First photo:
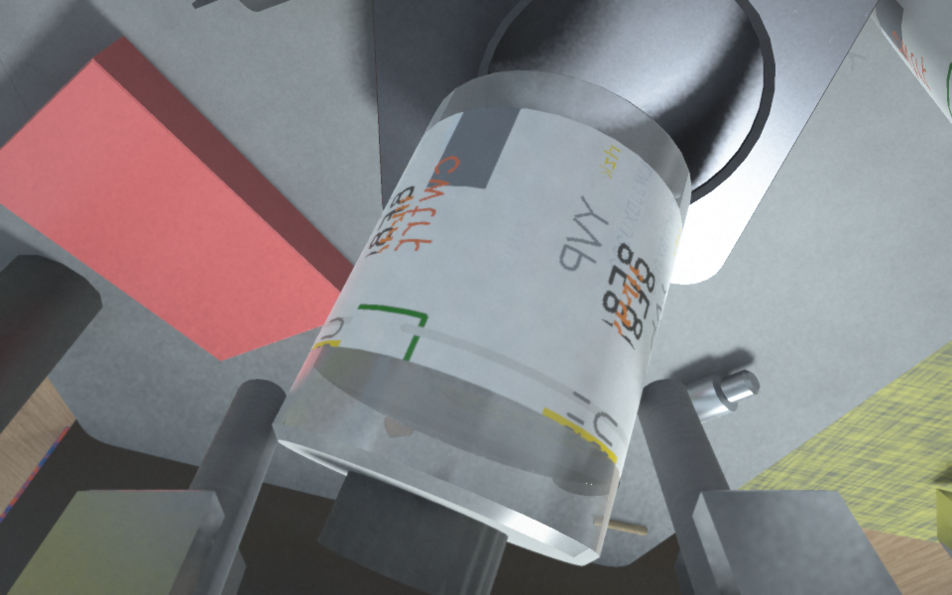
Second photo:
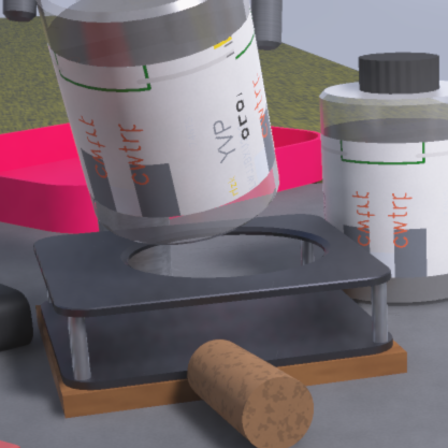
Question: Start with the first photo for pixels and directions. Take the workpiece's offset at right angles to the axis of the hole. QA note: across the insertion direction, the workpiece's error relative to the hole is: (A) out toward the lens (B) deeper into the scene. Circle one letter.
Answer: B
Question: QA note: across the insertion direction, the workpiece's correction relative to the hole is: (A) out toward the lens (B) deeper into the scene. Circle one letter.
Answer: A
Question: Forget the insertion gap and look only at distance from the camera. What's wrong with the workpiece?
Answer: Too far from the camera.
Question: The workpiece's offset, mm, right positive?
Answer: -13.5 mm
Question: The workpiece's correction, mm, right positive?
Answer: 13.5 mm
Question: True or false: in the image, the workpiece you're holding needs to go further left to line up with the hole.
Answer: False
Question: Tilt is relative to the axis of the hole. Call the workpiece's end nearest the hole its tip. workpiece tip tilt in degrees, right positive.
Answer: 13
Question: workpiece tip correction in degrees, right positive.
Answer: -13
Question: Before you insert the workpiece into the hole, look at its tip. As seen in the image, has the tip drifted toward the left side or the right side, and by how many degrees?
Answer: The right side, 13 degrees
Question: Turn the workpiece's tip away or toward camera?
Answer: away
